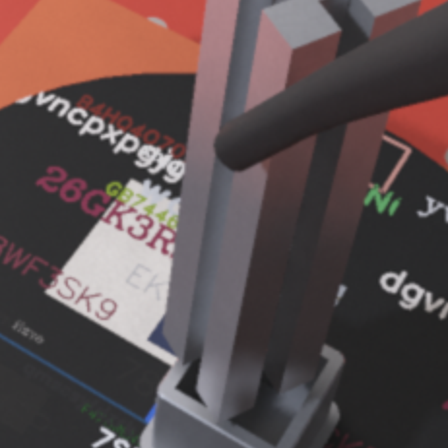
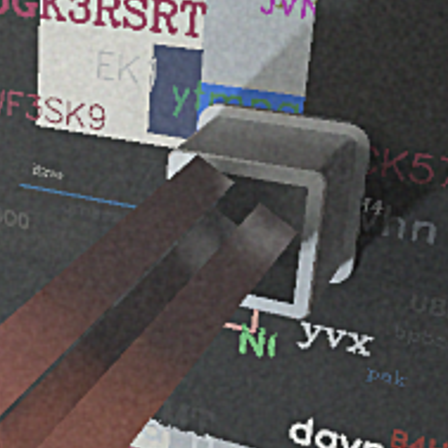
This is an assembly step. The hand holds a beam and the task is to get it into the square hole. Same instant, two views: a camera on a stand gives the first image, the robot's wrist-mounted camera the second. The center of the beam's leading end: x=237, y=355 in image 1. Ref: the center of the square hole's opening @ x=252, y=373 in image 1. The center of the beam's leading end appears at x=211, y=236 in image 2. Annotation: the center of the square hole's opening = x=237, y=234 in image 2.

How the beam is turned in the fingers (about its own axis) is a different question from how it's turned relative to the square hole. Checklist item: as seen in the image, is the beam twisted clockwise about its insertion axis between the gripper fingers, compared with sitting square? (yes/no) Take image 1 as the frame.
Yes
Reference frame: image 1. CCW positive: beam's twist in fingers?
-30°
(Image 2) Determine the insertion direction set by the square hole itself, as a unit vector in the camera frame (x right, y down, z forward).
[0.50, -0.36, 0.79]
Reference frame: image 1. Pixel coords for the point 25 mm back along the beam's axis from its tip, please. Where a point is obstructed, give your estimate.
x=252, y=282
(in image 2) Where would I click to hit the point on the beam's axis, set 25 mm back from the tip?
x=156, y=294
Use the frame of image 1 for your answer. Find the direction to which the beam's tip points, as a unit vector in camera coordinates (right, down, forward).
[-0.03, 0.66, 0.76]
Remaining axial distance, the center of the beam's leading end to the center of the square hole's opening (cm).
0.29 cm
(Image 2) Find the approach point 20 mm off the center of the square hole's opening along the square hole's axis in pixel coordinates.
x=197, y=280
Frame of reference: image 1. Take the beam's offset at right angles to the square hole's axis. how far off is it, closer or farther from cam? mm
farther, 1.2 mm
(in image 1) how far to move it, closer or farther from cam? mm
closer, 1.2 mm
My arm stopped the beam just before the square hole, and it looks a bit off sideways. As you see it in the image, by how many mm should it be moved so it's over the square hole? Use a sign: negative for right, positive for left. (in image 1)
-3.3 mm
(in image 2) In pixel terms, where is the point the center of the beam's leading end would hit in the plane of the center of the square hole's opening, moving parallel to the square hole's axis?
x=217, y=230
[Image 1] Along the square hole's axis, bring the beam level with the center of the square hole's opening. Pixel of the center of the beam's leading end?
x=235, y=363
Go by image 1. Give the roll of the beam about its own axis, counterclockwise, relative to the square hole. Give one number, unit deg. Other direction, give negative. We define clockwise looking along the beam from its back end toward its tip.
-30
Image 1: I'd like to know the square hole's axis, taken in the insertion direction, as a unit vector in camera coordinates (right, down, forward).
[-0.03, 0.66, 0.76]
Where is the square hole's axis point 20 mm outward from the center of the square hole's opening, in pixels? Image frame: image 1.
x=265, y=317
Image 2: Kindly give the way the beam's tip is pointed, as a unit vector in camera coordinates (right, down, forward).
[0.50, -0.36, 0.79]
